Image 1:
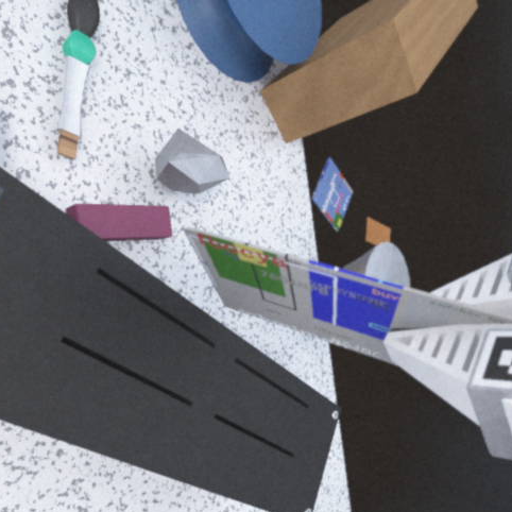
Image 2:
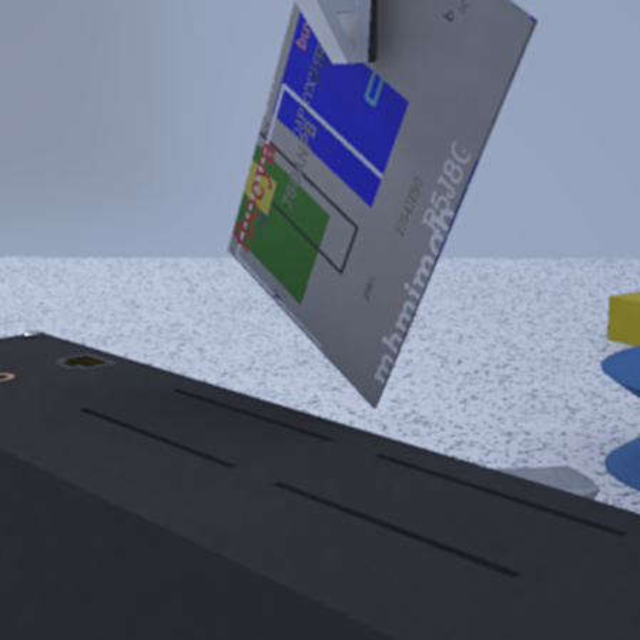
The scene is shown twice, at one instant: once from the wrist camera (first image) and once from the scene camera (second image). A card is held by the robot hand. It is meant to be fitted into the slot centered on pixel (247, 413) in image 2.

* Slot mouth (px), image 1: [162, 312]
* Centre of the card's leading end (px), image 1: [206, 272]
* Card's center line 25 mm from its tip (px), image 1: [276, 294]
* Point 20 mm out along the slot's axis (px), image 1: [198, 311]
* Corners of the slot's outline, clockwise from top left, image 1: [100, 268], [215, 343], [213, 348], [97, 273]
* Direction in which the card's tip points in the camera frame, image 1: [-0.89, -0.31, 0.33]
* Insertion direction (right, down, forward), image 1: [-0.68, 0.00, 0.73]
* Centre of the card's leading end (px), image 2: [298, 326]
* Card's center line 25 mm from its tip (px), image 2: [329, 232]
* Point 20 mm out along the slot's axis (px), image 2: [244, 319]
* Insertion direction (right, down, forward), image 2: [0.03, 0.96, 0.28]
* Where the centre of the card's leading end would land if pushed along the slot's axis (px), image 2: [299, 400]
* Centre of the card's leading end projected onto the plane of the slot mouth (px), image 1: [177, 276]
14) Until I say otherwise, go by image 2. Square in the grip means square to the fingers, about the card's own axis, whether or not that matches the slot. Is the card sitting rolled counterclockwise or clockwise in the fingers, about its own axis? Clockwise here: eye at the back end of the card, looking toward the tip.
Counterclockwise
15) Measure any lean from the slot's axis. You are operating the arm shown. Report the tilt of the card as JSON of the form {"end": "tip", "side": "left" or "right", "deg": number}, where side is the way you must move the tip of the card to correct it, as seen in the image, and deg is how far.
{"end": "tip", "side": "right", "deg": 15}
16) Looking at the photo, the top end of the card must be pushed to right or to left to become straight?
left
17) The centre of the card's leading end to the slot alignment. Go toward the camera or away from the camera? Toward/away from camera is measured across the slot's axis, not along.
Toward
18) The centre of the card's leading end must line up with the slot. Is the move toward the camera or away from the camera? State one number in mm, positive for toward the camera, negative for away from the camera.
+9.3
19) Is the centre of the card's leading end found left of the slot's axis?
No
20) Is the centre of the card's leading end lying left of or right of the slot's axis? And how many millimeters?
11.2 mm right
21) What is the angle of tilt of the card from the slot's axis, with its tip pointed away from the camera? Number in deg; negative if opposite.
+28
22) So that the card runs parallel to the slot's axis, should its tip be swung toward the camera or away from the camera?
Toward
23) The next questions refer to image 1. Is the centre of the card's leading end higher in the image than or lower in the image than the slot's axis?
Higher
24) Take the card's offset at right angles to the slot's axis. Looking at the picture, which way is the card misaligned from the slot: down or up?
Up
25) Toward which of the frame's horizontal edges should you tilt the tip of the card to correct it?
Toward the bottom edge
